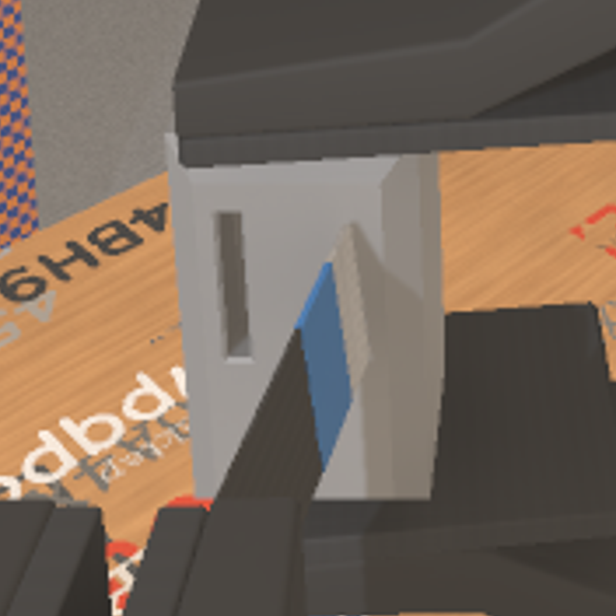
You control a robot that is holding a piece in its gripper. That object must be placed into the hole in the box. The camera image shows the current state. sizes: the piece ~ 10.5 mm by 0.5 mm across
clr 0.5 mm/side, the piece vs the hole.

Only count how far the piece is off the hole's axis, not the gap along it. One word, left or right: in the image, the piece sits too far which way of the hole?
right
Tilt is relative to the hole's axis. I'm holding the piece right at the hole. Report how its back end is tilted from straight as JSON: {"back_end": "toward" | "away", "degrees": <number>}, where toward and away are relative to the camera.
{"back_end": "away", "degrees": 3}
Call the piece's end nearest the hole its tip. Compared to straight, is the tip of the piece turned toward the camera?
Yes
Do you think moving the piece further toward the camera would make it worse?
Yes
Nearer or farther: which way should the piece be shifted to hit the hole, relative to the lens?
Farther
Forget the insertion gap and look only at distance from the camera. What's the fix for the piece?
Move it away from the camera.
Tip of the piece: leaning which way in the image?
Right
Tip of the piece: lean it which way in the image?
Left
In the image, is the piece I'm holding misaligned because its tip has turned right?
Yes
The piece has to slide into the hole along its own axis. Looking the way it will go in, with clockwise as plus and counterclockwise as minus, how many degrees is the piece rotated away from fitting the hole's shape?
-5°
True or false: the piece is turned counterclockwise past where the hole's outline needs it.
True
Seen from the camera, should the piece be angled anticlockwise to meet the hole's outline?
No
